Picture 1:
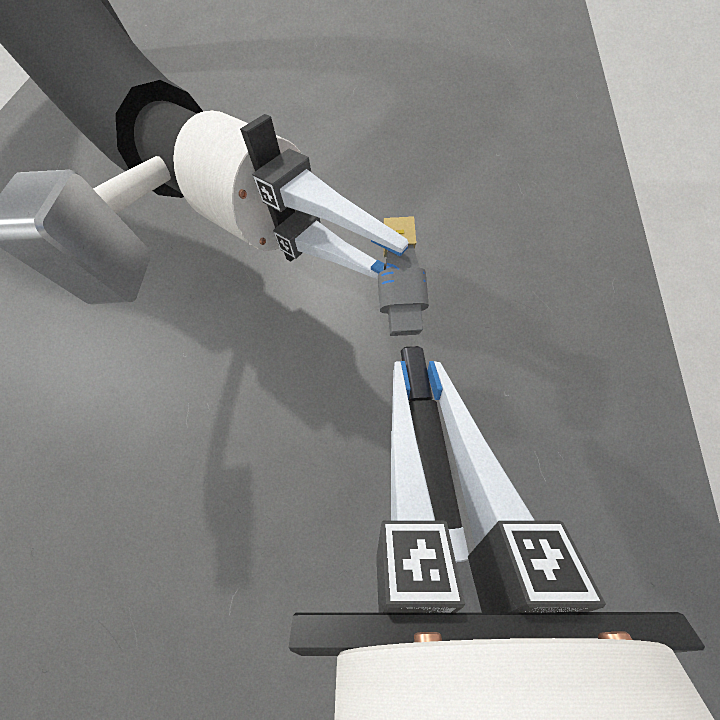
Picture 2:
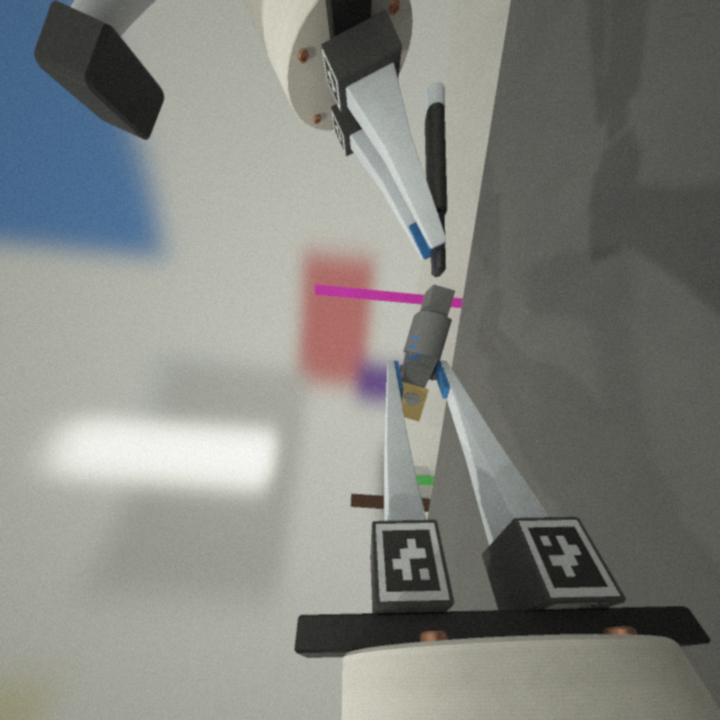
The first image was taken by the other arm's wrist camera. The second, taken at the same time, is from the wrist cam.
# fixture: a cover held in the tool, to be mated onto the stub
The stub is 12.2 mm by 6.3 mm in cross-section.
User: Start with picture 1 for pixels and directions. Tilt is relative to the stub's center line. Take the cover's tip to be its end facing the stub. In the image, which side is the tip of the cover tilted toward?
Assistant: Left
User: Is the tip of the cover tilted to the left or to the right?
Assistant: The tip is tilted to the left.
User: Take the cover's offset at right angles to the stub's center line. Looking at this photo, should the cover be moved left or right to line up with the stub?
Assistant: It should be moved right.
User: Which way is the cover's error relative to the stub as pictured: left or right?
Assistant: Left
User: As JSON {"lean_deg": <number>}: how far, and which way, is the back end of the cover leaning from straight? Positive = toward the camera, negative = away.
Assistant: {"lean_deg": 17}
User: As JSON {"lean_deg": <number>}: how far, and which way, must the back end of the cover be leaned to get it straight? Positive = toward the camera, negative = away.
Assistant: {"lean_deg": -17}
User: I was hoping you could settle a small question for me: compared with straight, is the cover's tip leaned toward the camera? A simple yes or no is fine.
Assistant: No
